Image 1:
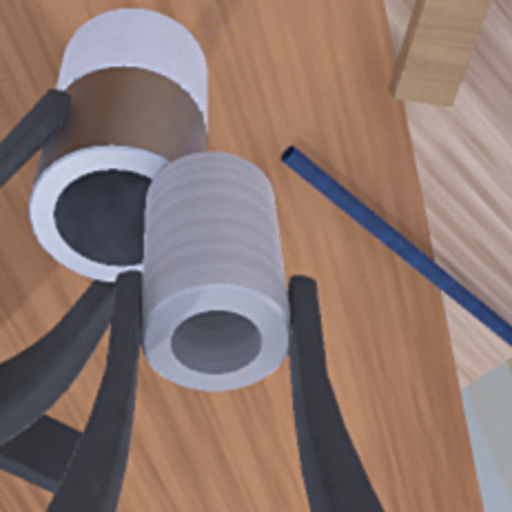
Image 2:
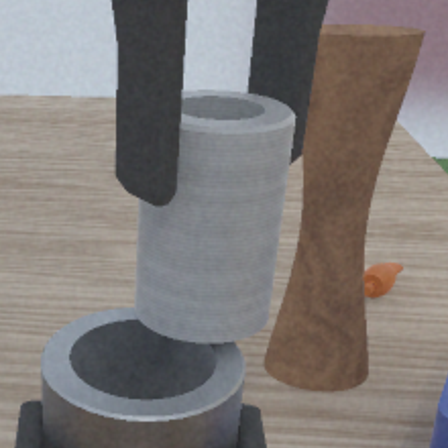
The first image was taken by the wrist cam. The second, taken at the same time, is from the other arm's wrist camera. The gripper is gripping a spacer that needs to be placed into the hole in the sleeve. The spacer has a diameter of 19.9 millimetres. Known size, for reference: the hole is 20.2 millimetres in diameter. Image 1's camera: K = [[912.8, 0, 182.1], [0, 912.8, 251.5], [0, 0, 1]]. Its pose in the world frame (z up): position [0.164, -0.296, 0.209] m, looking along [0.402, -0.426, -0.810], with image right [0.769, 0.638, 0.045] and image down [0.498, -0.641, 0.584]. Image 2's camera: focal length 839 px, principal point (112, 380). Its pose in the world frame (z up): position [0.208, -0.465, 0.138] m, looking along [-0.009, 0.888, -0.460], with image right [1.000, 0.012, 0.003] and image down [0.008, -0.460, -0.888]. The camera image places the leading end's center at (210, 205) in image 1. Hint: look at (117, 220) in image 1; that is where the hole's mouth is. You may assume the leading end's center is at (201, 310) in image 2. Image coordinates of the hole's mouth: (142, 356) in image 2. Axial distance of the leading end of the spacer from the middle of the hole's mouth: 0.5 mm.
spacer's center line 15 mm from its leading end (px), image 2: (209, 214)
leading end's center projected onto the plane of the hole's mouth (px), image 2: (201, 313)
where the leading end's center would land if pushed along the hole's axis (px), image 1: (210, 203)
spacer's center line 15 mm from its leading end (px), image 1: (213, 269)
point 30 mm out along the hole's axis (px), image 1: (99, 363)
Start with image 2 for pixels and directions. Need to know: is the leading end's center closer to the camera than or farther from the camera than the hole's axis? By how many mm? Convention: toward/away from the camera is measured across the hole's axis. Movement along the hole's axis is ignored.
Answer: 12.9 mm farther
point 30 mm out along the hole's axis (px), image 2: (151, 141)
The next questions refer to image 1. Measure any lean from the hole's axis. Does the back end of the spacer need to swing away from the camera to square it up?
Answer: Yes
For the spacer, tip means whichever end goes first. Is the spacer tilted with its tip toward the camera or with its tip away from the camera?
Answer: It's tilted 2° with its tip away from the camera.
